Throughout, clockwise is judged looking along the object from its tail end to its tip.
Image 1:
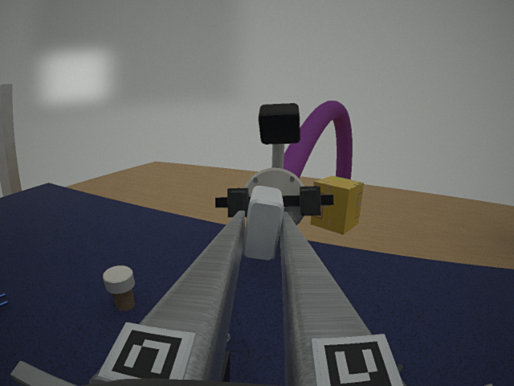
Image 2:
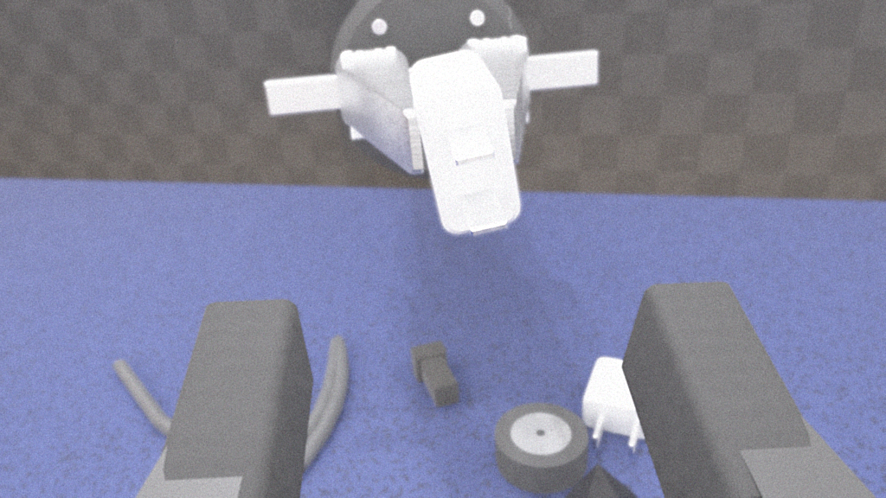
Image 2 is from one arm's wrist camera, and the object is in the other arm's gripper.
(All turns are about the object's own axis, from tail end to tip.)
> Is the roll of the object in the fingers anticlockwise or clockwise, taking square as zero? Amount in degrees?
clockwise, 8°
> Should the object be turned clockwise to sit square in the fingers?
no
